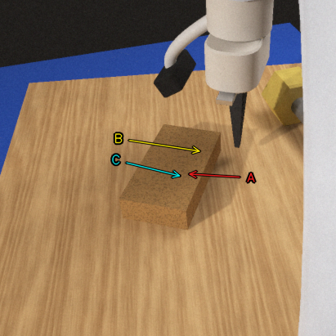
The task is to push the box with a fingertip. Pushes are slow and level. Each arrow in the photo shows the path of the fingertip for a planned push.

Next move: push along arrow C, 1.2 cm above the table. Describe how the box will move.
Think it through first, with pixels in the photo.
The push goes from (126, 162) to (179, 175).
In the photo, it goes mostly right.
The center of mass is at (174, 172).
The push's line passes through the center of mass.
Pushing right, through the center of mass, slides it with almost no turn.
Answer: It slides along with almost no turn.
